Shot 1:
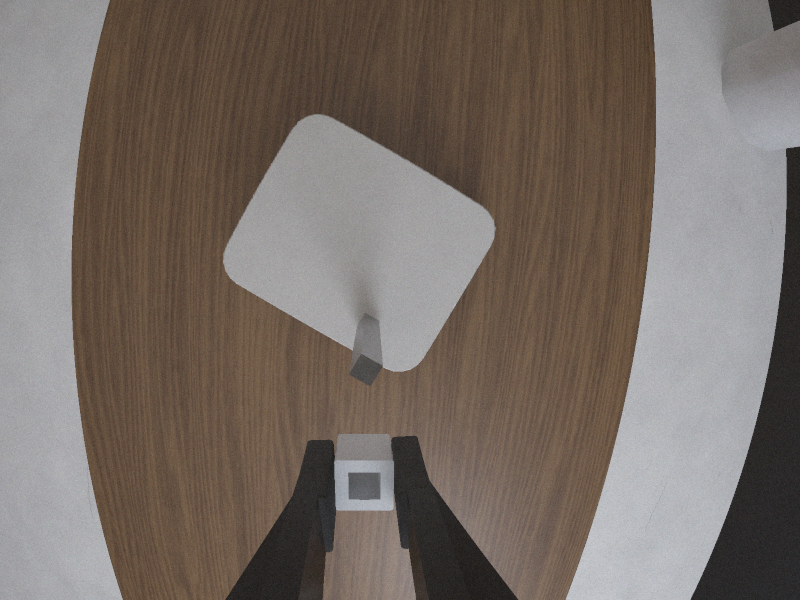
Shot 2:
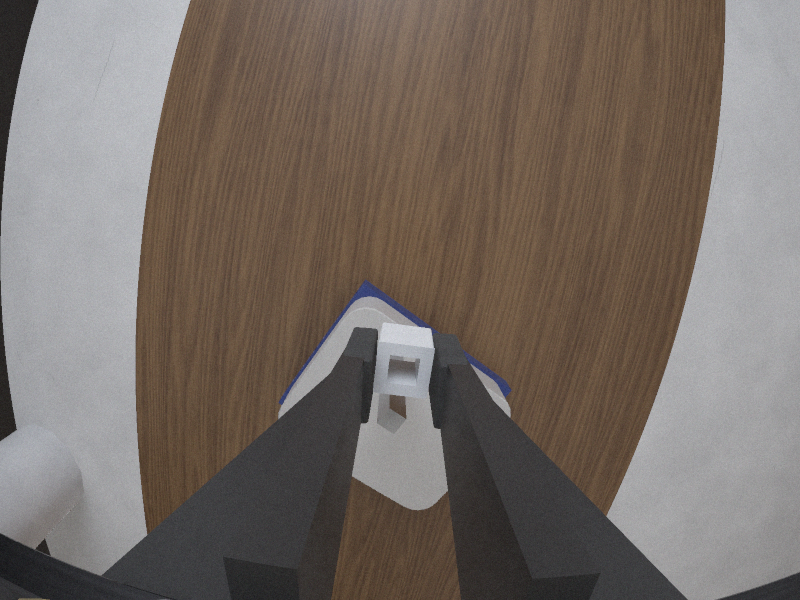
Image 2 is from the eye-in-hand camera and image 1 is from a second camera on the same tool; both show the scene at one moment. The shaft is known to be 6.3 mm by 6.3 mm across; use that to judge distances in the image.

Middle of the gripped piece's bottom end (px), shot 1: x=363, y=457
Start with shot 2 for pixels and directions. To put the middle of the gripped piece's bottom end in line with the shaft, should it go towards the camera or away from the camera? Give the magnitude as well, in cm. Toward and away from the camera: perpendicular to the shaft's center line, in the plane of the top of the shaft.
Away, 2.34 cm
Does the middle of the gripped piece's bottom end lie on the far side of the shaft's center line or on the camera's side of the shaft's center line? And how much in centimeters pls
Camera's side, 2.34 cm
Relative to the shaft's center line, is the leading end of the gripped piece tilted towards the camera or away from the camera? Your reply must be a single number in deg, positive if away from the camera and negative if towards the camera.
-2.3
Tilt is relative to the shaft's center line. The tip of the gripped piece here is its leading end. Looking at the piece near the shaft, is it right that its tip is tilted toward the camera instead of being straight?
Yes
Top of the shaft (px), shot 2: x=391, y=421
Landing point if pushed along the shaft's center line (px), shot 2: x=403, y=346
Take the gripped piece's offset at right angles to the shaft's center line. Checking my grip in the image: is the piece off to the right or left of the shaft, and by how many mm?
Right, 3.7 mm
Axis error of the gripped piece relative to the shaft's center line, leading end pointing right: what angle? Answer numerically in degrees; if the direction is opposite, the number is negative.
1.4
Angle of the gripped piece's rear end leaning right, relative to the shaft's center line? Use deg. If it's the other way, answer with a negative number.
-1.4
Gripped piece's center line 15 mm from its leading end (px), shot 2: x=403, y=369
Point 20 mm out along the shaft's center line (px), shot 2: x=391, y=455
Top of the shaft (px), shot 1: x=365, y=370
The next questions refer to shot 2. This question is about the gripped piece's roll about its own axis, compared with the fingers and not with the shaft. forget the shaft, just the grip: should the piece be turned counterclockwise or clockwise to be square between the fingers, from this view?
counterclockwise
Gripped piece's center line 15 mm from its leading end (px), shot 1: x=364, y=483
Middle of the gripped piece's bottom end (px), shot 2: x=403, y=348
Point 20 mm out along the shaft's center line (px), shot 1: x=364, y=397
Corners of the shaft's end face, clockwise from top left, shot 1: x=361, y=353, x=383, y=365, x=370, y=386, x=348, y=374
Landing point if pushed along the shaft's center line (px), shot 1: x=363, y=454
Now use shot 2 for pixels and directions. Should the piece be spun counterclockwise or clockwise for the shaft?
Clockwise
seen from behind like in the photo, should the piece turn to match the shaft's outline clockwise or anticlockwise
clockwise
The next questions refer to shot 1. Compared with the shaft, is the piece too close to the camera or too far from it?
Too far
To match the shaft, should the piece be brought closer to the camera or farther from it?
Closer
